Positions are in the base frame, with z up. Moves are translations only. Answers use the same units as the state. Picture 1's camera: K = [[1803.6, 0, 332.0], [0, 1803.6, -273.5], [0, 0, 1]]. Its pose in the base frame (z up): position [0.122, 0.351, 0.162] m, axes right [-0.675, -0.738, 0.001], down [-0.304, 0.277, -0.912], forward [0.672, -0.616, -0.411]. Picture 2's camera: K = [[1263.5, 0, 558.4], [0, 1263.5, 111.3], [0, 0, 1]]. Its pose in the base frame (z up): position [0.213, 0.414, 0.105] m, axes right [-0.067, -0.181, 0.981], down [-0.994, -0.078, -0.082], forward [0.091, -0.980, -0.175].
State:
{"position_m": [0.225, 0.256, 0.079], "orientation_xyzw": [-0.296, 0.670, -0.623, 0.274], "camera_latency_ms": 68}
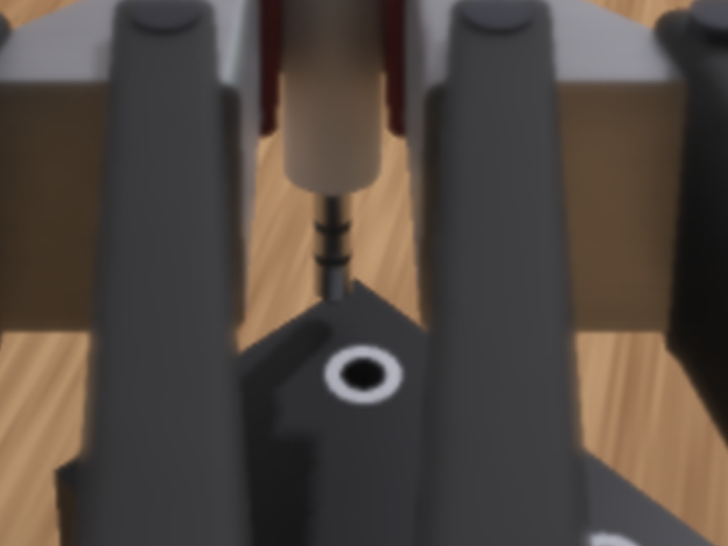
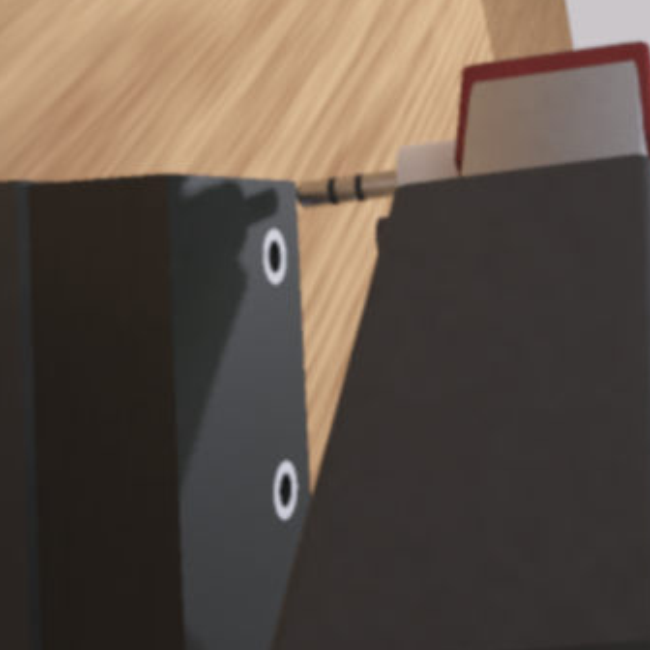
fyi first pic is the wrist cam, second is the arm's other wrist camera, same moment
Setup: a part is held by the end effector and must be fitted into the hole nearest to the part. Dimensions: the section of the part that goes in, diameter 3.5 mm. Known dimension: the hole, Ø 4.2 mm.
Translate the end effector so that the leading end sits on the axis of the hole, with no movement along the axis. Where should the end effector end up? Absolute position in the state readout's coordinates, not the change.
[0.218, 0.259, 0.079]

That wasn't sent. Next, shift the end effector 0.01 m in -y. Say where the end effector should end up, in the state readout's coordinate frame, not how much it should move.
[0.225, 0.246, 0.079]
